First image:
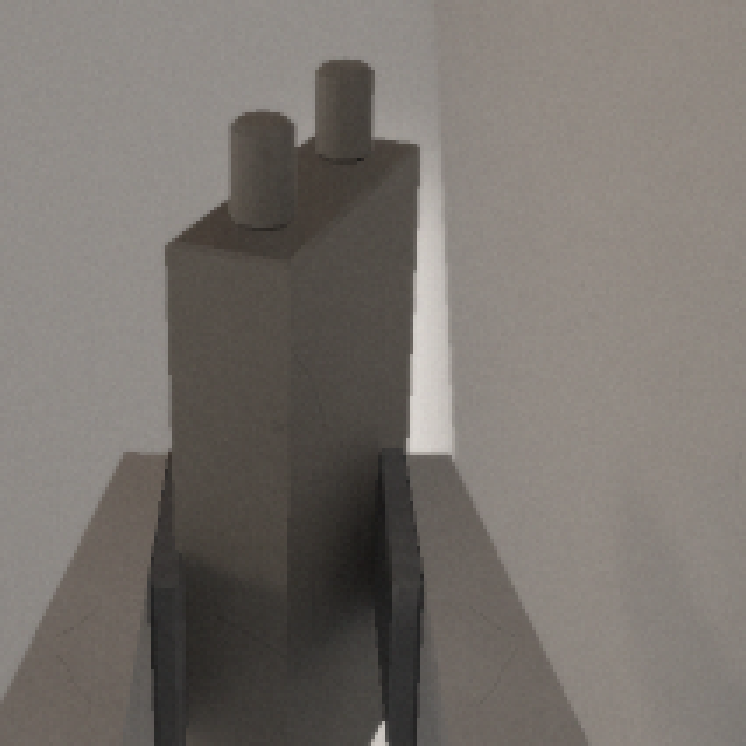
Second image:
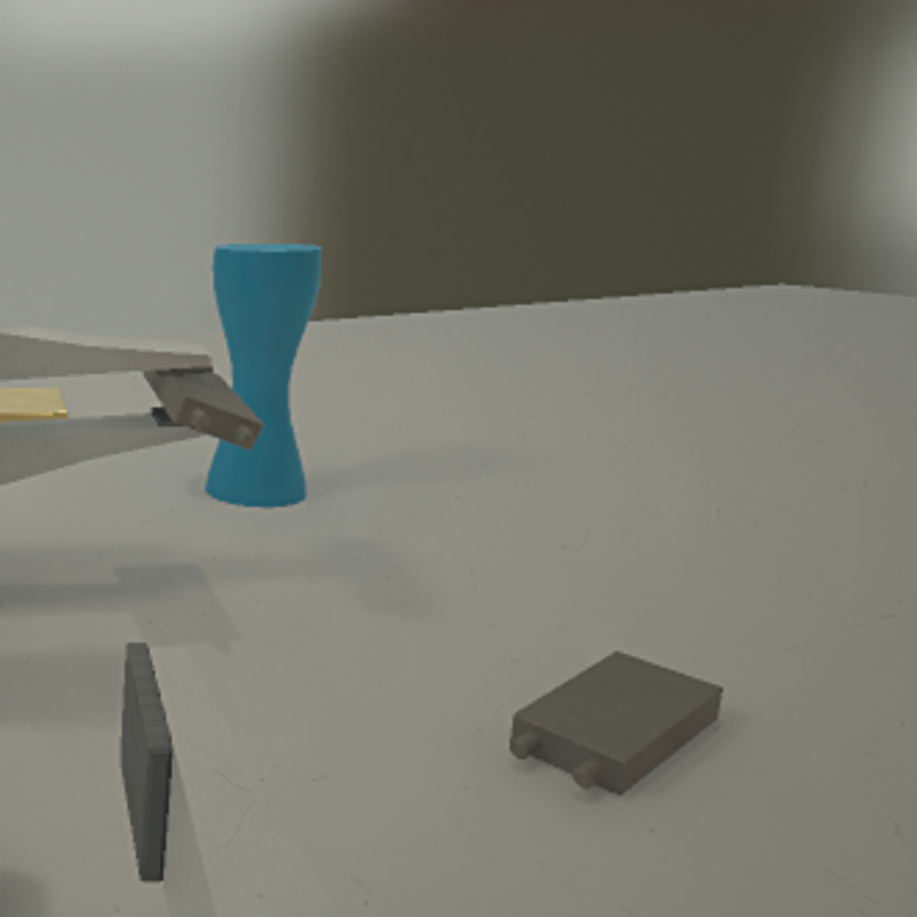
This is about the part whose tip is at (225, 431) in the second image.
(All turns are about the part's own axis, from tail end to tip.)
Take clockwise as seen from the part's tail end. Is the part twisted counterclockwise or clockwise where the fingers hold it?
Counterclockwise
